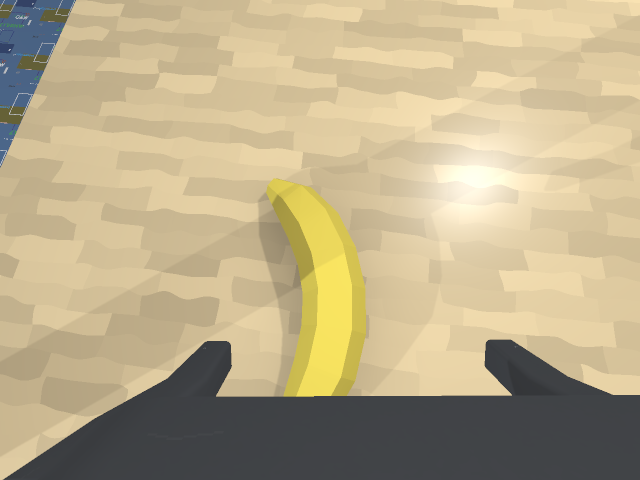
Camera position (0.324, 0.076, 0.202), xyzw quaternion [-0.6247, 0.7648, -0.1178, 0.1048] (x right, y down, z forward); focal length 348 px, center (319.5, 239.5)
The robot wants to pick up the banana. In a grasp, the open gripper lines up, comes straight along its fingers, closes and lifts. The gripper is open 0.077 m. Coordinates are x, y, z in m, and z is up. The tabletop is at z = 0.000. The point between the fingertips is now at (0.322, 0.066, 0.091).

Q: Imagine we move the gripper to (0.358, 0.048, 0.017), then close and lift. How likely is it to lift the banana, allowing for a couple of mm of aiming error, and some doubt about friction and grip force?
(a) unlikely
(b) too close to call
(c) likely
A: b

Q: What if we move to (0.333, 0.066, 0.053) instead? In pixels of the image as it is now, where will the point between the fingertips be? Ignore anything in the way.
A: (343, 327)

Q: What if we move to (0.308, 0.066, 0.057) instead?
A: (358, 391)
